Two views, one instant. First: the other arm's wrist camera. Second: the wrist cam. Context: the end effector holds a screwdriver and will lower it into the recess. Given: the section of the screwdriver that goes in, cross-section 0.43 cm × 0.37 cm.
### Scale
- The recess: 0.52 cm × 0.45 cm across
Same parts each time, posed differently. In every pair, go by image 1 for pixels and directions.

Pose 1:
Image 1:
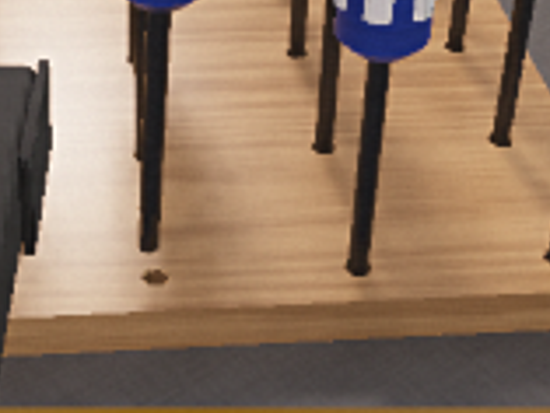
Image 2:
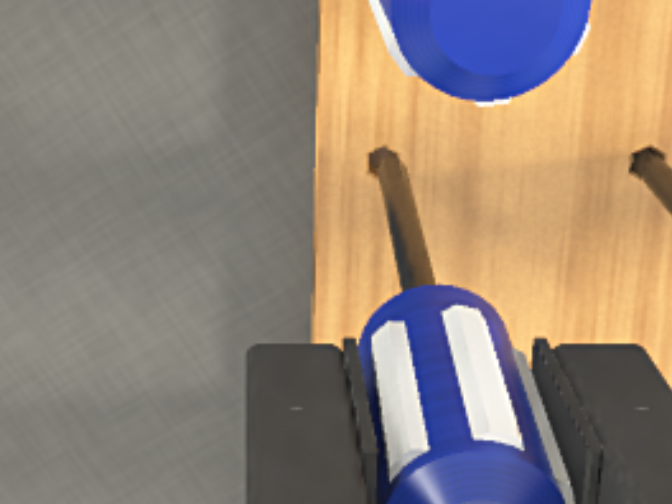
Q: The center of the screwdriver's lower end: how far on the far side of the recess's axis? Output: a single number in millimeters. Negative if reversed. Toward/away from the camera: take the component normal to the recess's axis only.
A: +0.6
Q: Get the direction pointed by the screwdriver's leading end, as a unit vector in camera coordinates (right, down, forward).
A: [-0.03, 0.84, 0.55]
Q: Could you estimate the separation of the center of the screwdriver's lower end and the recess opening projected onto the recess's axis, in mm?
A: 6.9 mm

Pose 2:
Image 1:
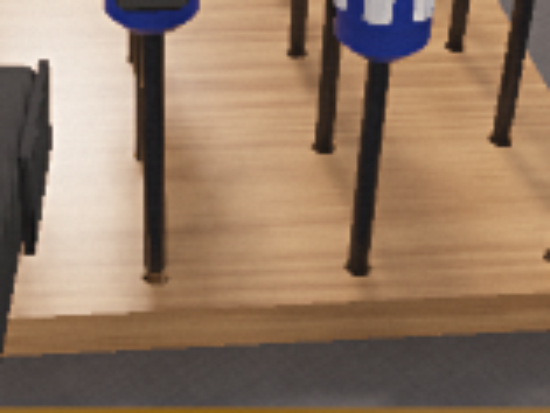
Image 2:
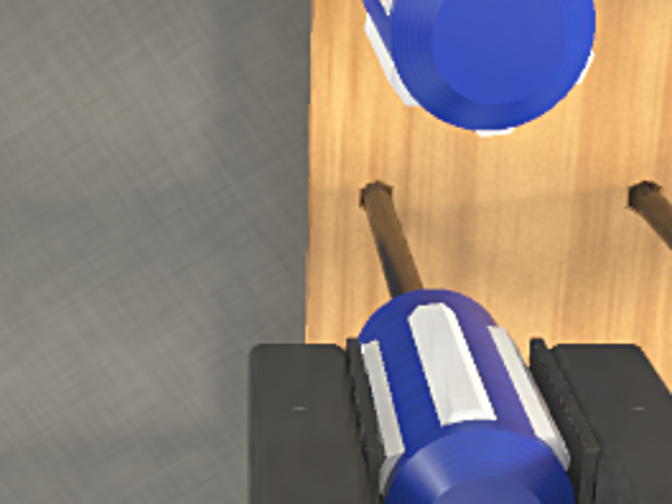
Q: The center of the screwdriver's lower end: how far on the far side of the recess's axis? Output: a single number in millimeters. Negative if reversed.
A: -0.1
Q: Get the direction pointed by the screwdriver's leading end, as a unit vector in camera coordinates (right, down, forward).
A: [0.02, 0.84, 0.54]
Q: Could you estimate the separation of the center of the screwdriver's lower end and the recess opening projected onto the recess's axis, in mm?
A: 2.3 mm
